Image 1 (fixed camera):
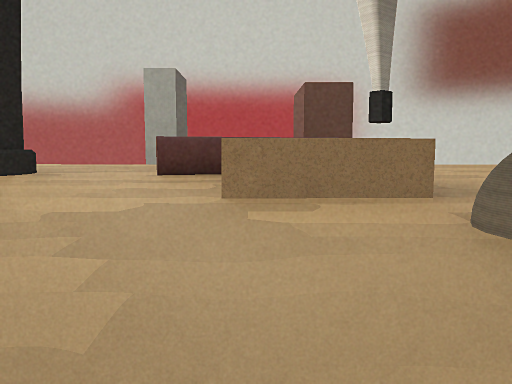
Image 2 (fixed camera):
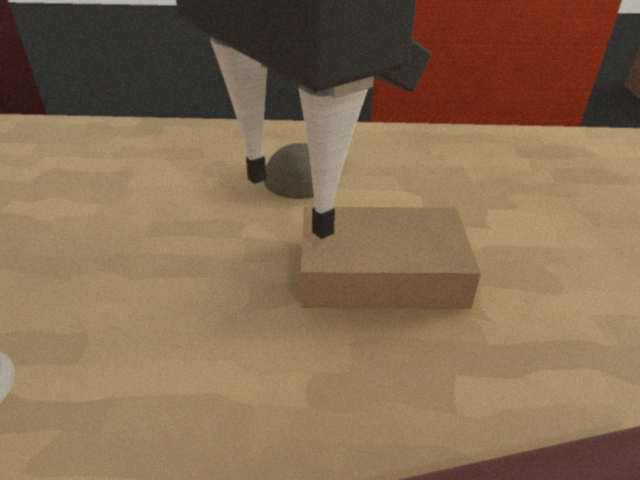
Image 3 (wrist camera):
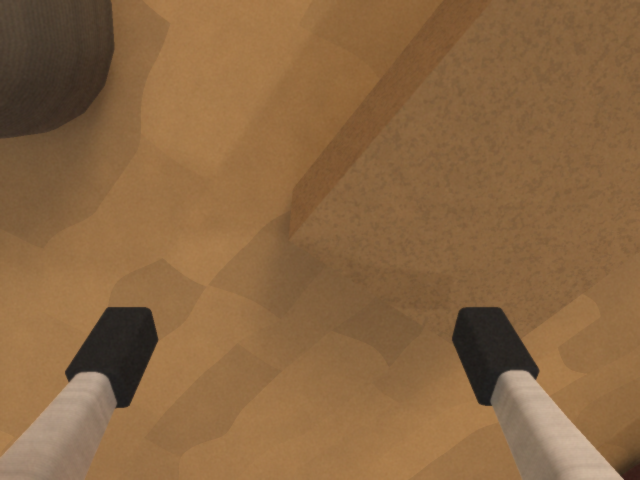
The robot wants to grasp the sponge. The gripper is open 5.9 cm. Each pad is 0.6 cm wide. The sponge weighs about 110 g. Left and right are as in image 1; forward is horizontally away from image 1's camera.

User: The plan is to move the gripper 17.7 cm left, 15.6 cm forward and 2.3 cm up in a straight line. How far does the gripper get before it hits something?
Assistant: All the way
